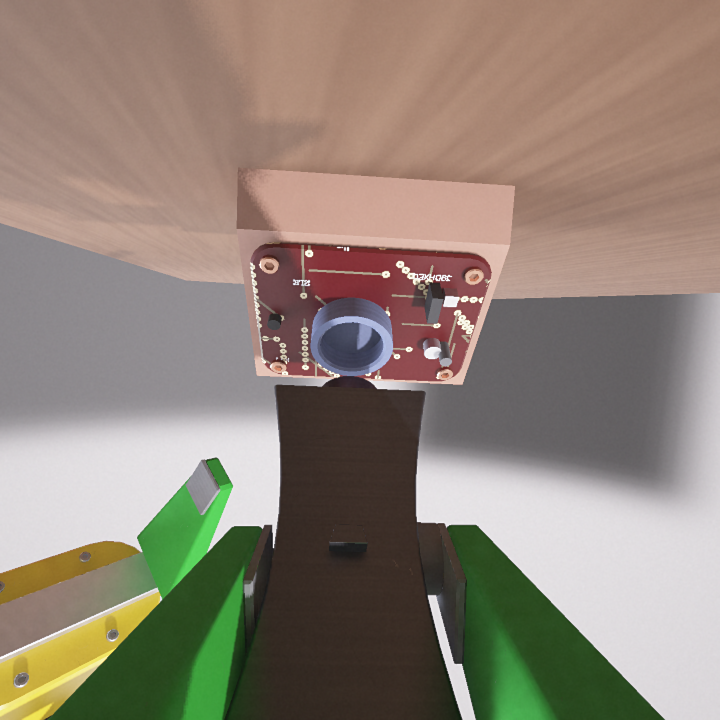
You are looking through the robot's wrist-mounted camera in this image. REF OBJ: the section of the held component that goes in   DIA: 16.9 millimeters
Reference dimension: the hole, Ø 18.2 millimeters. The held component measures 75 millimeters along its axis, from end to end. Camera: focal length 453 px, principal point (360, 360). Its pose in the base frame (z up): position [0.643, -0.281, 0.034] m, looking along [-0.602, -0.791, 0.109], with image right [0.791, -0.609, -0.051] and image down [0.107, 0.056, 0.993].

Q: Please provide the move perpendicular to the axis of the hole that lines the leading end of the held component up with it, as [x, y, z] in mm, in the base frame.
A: [1.5, 1.1, -2.3]

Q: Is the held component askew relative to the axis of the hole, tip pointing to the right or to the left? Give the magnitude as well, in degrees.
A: 0 deg

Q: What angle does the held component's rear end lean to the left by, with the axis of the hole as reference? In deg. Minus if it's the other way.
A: 0

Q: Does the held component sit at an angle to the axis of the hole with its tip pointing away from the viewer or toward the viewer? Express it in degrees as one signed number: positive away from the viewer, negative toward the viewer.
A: 0

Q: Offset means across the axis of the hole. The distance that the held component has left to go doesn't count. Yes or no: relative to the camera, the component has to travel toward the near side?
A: Yes

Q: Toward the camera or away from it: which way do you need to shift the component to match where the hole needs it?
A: Toward

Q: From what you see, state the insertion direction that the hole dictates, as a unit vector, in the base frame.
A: [-0.50, -0.60, -0.63]

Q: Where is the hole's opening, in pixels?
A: (351, 348)

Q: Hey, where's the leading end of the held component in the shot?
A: (348, 396)

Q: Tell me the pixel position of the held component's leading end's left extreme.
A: (318, 395)

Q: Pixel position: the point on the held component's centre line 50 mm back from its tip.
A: (344, 597)

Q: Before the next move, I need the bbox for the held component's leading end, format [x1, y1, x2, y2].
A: [319, 375, 378, 415]

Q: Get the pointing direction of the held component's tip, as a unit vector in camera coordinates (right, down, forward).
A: [0.00, -0.71, 0.71]

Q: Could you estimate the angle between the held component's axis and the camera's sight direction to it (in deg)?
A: 50 deg

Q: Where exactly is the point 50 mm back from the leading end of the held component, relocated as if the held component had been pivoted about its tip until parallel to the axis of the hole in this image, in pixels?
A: (344, 598)

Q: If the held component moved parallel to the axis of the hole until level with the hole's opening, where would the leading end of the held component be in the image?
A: (349, 355)
